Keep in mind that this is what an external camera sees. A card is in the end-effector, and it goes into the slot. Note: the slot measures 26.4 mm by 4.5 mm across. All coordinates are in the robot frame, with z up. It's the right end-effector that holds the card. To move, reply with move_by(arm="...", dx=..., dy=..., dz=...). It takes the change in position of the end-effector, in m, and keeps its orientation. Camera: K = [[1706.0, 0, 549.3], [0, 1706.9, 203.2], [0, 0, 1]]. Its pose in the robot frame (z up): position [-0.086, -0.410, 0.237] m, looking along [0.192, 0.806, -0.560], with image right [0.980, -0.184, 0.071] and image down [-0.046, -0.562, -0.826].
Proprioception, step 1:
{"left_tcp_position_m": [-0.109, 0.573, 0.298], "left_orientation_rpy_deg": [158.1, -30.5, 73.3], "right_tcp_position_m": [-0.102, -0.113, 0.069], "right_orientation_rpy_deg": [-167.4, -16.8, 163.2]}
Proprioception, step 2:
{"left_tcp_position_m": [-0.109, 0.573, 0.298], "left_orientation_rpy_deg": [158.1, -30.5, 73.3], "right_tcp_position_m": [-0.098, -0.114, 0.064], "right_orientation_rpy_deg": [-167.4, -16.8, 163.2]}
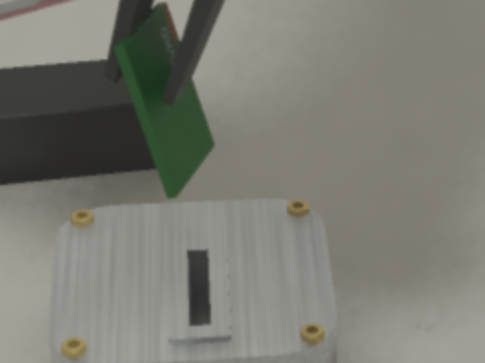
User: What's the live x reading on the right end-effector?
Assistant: -0.098 m

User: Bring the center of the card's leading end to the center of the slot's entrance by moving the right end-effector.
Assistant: move_by(arm="right", dx=0.000, dy=0.001, dz=-0.029)
